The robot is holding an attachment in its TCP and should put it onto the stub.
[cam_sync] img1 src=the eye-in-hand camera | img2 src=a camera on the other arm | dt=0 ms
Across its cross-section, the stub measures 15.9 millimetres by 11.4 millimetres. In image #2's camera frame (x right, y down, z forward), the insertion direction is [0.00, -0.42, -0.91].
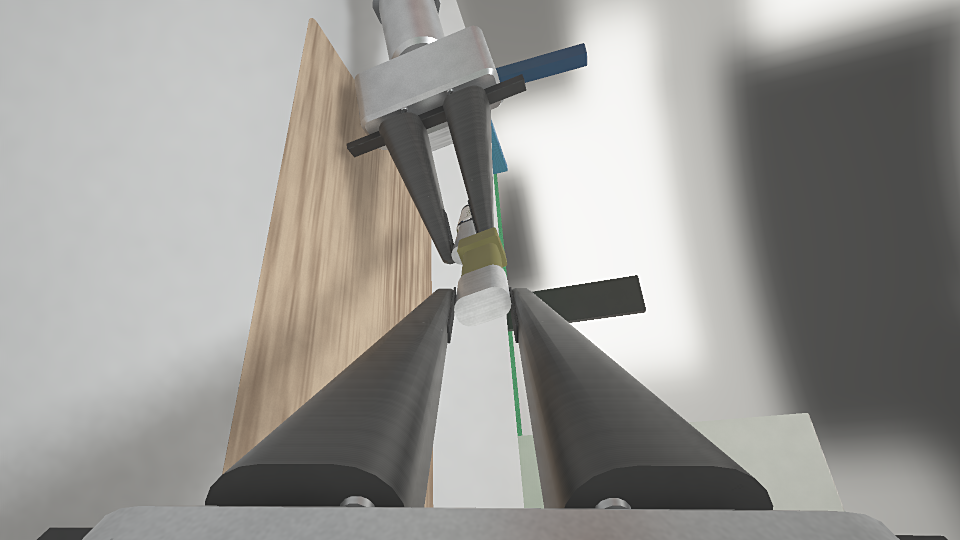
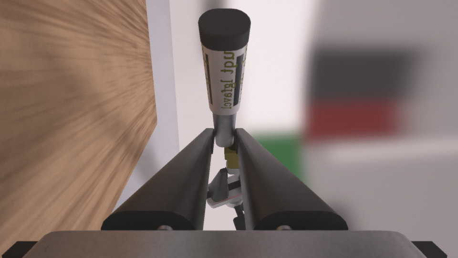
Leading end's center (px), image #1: (482, 247)
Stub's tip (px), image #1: (465, 254)
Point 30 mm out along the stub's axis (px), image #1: (462, 271)
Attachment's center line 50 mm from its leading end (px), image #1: (482, 276)
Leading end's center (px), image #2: (236, 143)
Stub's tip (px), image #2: (224, 141)
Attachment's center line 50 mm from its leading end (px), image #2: (235, 161)
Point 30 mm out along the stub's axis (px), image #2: (224, 152)
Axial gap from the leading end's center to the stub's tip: 3.4 mm
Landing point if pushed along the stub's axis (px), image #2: (236, 142)
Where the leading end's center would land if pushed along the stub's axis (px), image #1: (482, 245)

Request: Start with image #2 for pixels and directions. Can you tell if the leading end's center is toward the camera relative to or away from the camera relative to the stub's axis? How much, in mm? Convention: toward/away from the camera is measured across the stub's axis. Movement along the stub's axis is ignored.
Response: Toward, 0.4 mm

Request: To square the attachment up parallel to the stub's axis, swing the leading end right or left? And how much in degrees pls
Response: Right, 2°

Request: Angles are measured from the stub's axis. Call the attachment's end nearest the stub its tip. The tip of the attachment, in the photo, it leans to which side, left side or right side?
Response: left

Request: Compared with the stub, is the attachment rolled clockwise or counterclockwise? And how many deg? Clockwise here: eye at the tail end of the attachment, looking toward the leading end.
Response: Counterclockwise, 1°

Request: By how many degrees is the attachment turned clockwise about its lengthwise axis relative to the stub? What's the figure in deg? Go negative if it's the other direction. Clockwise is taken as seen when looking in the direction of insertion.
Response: -1

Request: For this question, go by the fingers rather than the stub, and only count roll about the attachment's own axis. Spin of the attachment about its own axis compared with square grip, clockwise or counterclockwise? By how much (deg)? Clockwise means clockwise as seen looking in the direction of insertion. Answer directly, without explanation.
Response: Counterclockwise, 20°

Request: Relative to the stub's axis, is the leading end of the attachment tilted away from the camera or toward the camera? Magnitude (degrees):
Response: Away, 1°

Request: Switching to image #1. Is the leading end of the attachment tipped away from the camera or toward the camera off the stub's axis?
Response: Away

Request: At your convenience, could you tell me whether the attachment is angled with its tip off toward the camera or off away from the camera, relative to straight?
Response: Away
